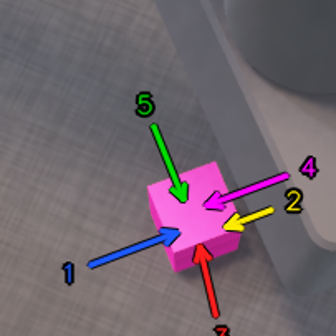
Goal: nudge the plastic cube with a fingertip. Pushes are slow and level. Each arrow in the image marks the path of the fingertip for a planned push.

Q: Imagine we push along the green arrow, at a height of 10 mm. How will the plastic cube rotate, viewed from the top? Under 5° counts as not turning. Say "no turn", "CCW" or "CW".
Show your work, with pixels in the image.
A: The push goes from [153, 126] to [183, 199].
In the image, it goes mostly down.
The center of mass is at [194, 219]. Projected to the push's height, it's at [193, 223].
The push's line passes through the center of mass.
Pushing down, through the center of mass, slides it with almost no turn.
Answer: no turn
